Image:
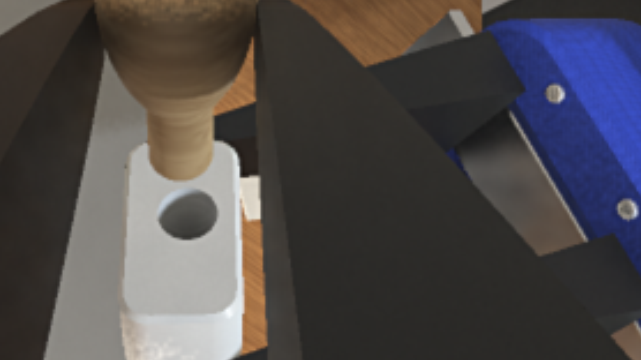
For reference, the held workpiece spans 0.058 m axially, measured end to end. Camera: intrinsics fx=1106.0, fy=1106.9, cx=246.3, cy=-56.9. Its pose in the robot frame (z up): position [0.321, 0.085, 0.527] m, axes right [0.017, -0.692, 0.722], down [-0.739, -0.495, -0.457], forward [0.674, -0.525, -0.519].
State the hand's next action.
Move the held workpiece 0.7 mm to the right and 8.3 mm further from the camera. Then guide it straight in.

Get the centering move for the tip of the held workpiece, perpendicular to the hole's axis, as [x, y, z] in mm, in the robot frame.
[8.3, -0.4, -0.5]

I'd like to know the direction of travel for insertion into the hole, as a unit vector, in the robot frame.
[-0.08, -0.71, -0.70]

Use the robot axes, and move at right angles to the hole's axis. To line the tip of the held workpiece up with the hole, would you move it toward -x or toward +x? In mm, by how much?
+x, 8.3 mm

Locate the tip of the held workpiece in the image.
[180, 155]

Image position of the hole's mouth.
[187, 213]

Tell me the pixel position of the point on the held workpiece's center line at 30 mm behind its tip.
[177, 30]

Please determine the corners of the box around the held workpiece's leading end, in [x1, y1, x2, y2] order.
[150, 131, 211, 181]

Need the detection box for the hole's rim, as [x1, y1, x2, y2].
[157, 188, 217, 239]

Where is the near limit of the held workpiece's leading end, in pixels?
[182, 181]

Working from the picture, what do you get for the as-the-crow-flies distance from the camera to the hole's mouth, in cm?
21.0 cm

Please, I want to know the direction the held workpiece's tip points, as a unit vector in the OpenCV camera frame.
[-0.03, 0.72, 0.69]

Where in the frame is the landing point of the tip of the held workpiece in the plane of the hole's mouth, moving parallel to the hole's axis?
[185, 253]

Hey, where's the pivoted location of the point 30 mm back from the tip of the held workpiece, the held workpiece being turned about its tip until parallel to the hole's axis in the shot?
[175, 28]
